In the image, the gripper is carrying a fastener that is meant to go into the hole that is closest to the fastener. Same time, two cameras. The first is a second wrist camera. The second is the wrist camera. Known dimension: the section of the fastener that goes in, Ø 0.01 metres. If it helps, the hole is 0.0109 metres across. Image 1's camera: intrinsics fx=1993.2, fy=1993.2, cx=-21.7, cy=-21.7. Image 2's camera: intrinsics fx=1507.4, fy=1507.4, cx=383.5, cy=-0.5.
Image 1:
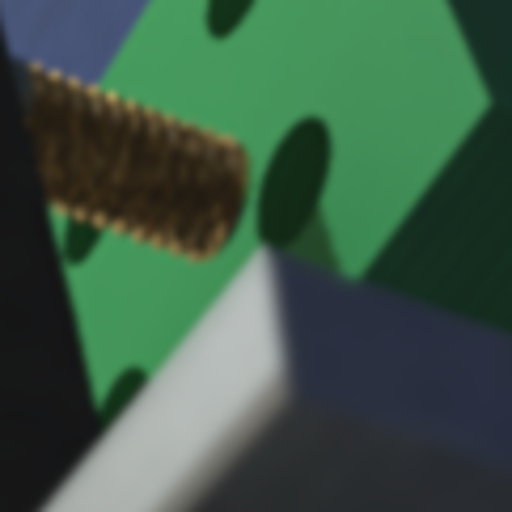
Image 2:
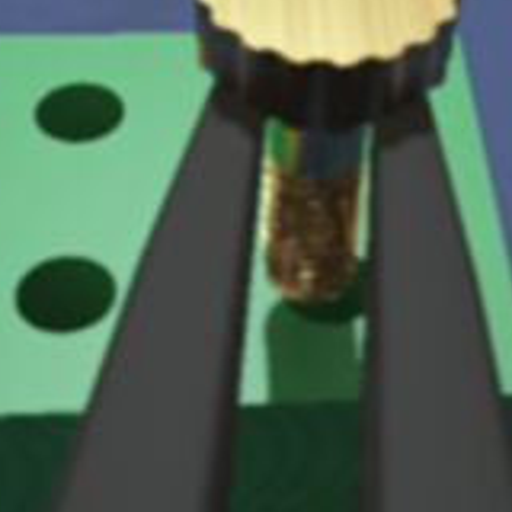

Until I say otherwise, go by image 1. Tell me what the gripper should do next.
Move the fastener 3.3 mm up in the image. Then guide it straight in.
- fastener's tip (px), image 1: (221,202)
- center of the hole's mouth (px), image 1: (292,182)
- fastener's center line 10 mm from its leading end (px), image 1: (104,159)
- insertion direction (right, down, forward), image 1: [0.90, 0.35, 0.26]
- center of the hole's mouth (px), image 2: (330,285)
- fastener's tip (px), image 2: (309,268)
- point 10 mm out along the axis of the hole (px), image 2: (335,222)
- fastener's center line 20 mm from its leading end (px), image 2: (318,131)
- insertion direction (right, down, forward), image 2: [-0.08, 0.78, 0.62]
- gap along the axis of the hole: 5.1 mm
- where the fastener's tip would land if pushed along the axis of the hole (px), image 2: (307,300)
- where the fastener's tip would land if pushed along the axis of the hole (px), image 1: (279,223)
